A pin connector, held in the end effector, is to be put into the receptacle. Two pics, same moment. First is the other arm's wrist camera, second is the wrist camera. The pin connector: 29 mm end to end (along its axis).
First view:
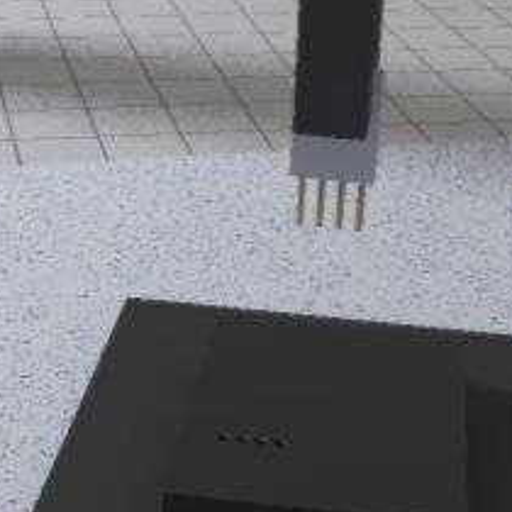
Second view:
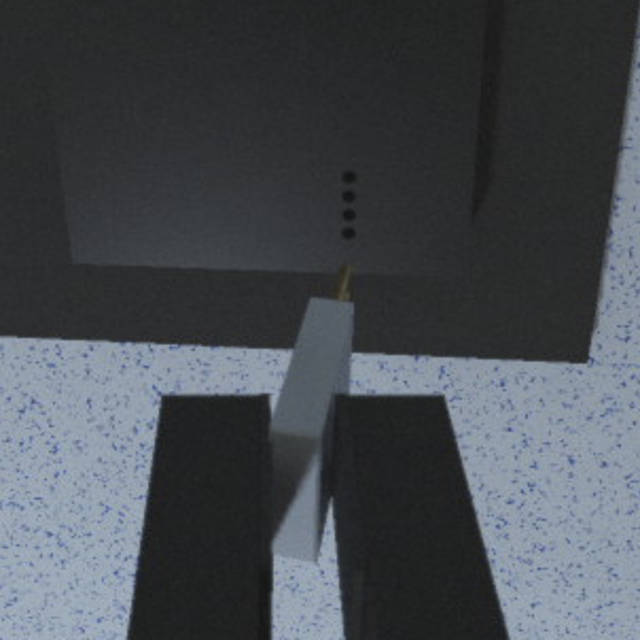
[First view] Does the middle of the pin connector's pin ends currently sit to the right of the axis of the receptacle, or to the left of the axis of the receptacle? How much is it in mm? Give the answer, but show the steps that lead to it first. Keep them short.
Tip at [328, 227], receptacle at [251, 440]
Gap along the axis ≈ 44.6 mm
Pushed straight in, it lands at [313, 447]
Its miss has a component of 62.5 px right
Scale that way ≈ 5.38 px/mm
Offset = 62.5 / 5.38 = 11.6 mm
Answer: right, 11.6 mm
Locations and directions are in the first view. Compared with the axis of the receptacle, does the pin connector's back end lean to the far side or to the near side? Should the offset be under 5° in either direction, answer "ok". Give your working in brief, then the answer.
If it were straight, the pin connector would be seen about 66° from end-on
It's seen about 73° from end-on
Its back end leans 73 - 66 = 7° to the far side, so its tip points to the near side
Answer: far side
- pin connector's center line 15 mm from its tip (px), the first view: [335, 144]
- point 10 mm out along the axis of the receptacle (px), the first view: [253, 393]
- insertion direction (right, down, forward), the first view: [-0.05, 0.95, 0.32]
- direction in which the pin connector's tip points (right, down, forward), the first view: [-0.07, 0.98, 0.20]
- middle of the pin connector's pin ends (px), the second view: [343, 308]
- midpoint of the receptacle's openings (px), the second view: [349, 205]
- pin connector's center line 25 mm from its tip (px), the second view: [301, 467]
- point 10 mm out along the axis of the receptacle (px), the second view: [347, 237]
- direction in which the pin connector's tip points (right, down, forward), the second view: [0.23, -0.40, 0.89]
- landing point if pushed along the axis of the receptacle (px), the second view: [350, 141]
